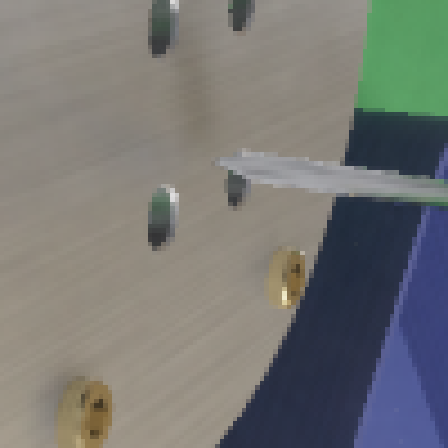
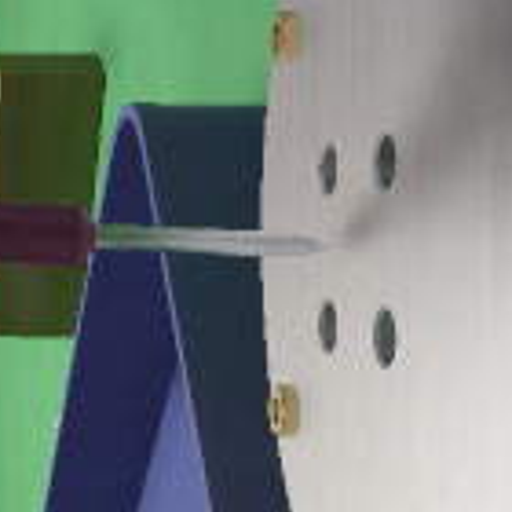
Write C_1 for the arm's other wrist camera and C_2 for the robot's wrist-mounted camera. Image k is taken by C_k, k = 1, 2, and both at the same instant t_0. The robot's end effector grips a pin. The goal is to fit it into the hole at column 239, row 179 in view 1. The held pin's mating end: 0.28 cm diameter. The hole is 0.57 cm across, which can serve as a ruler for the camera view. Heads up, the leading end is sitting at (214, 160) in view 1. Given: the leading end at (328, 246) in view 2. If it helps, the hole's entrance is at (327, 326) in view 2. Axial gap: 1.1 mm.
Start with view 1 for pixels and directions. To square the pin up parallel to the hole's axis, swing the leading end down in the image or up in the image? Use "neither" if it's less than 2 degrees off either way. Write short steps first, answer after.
Leading end at (214, 160)
20 mm back along its center line: (416, 191)
If it were straight, that would be at (418, 181)
The difference has a component of 10.2 px down in the image
At about 10.54 px/mm, that's 10.2 / 10.54 = 1.0 mm
Its tail end leans asin(1.0 / 20) = 3° that way, so its leading end points up in the image
Final answer: Down
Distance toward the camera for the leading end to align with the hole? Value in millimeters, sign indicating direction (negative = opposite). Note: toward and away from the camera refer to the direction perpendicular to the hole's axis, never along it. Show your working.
View 1: leading end at (214, 160), hole at (239, 179)
View 2: leading end at (328, 246), hole at (327, 326)
Let g be the gap along the axis, d the offset away from view 1's camera, and s the offset downward in view 1
s ≈ -1.5 mm
In view 1 it looks -2.5 mm out along the axis: 0.93 g + 0.37 d = -2.5
In view 2 it looks -8.7 mm across the axis (down is positive): 0.96 d - 0.29 s = -8.7
Solving: g = 1.1 mm, d = -9.5 mm
Final answer: -9.5
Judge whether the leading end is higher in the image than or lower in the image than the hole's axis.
Higher
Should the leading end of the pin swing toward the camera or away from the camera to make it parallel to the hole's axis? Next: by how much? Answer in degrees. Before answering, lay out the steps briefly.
If it were straight, the pin would be seen about 68° from end-on
It's seen about 67° from end-on
Its tail end leans 68 - 67 = 1° toward the camera, so its leading end points away from the camera
Final answer: 1 degree toward
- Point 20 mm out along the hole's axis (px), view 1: (433, 198)
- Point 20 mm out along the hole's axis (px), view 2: (148, 322)
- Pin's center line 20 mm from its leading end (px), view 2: (144, 238)
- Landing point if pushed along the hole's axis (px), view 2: (338, 246)
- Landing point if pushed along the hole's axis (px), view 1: (203, 159)
